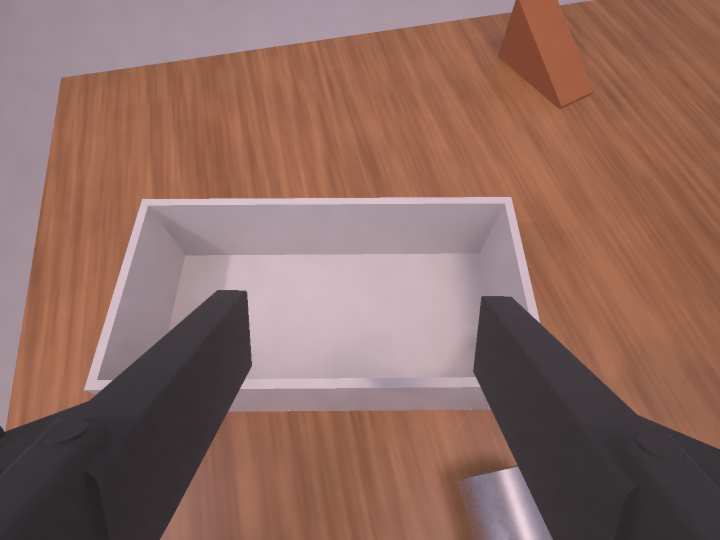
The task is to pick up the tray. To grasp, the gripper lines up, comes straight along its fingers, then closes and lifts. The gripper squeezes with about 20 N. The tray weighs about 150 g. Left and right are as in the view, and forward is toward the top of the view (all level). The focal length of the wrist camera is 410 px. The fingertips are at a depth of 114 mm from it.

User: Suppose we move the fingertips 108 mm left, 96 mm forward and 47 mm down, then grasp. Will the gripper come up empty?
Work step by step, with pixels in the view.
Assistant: Open fingertips: (75, 176) and (204, 179)
Their height above the table: 66 mm
Way in: clear.
Between the pads: nothing. They close 7 mm short of it.
Answer: Yes.

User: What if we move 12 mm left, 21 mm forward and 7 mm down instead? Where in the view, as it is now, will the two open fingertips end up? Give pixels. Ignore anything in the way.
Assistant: (224, 274) and (424, 278)

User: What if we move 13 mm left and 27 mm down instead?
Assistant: (228, 357) and (416, 362)

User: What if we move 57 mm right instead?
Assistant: (454, 330) and (683, 335)

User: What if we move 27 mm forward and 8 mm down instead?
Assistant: (265, 260) and (459, 265)
